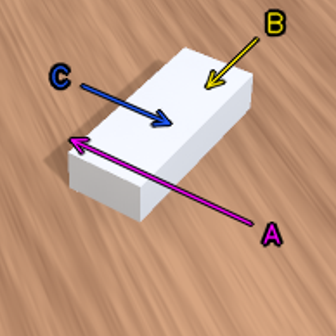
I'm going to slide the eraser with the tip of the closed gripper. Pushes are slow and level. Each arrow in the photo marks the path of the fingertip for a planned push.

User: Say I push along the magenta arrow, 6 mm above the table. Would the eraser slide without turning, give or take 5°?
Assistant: No.
